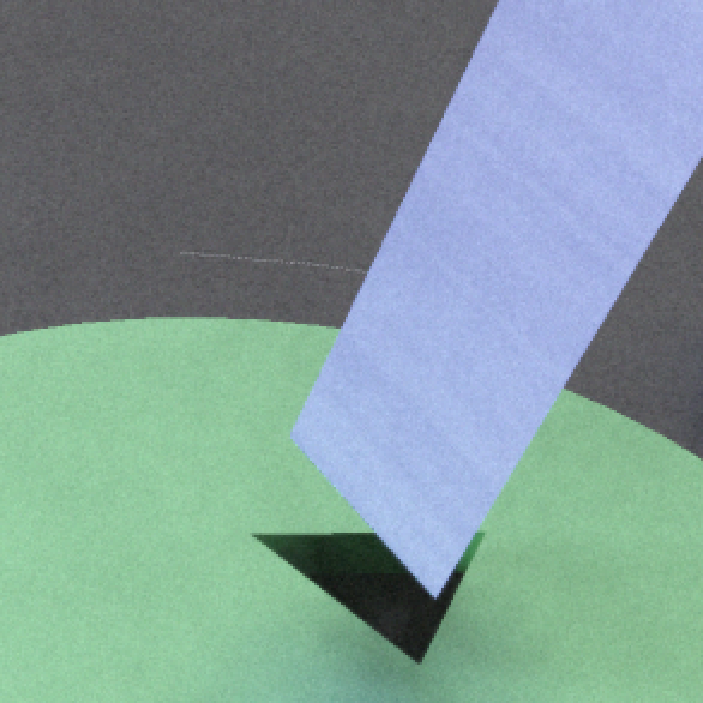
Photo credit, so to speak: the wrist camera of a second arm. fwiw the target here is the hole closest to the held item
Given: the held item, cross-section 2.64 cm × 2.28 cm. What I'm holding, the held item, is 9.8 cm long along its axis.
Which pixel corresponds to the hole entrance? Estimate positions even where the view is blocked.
(385, 573)
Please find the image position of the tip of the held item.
(405, 508)
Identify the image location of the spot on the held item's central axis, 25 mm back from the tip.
(506, 327)
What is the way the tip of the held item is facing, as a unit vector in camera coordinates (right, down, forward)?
[-0.34, 0.72, 0.60]
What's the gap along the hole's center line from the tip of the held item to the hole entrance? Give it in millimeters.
9.9 mm
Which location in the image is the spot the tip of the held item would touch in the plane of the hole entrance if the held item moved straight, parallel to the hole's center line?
(392, 580)
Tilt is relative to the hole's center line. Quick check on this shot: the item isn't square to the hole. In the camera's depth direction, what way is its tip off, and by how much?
Away from the camera, 2°
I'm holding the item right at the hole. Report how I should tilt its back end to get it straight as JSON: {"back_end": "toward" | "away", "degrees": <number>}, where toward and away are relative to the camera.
{"back_end": "away", "degrees": 2}
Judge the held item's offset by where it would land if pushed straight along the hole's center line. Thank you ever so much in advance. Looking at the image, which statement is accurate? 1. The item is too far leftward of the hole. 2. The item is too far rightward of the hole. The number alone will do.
2
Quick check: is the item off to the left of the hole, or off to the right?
It's off to the right.
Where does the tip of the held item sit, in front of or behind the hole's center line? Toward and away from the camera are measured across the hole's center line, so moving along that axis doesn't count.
in front
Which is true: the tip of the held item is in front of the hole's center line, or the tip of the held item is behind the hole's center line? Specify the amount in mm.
1.1 mm in front
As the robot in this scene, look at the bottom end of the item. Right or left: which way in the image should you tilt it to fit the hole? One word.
right
